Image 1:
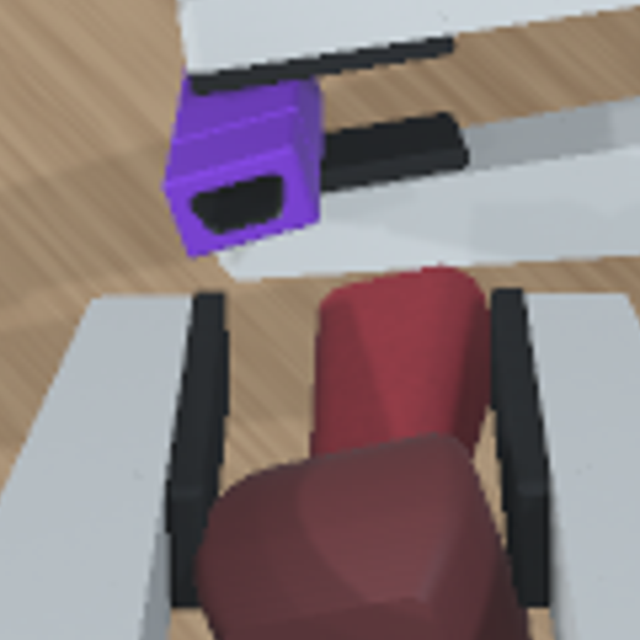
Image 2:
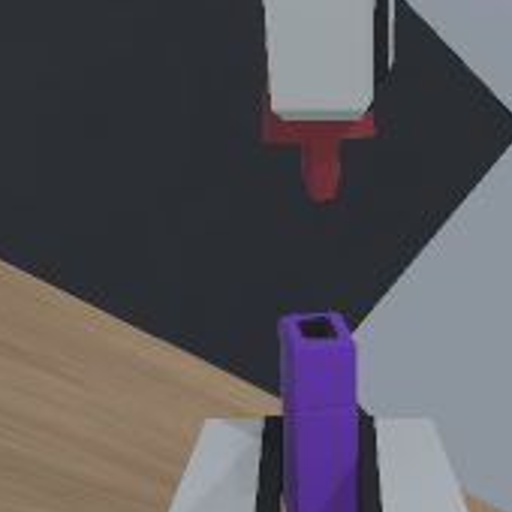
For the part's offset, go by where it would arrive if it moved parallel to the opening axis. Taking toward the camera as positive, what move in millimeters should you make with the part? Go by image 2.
-14 mm
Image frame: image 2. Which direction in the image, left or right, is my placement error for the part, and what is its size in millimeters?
Right, 1 mm
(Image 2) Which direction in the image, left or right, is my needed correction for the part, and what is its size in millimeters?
Left, 1 mm
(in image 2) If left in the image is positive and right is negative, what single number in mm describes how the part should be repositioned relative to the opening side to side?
+1 mm
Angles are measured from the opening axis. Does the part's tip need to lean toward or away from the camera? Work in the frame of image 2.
It needs to lean away from the camera.
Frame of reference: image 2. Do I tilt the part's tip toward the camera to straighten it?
No.
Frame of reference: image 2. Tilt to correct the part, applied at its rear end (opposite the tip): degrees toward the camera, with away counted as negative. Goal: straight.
7.4°
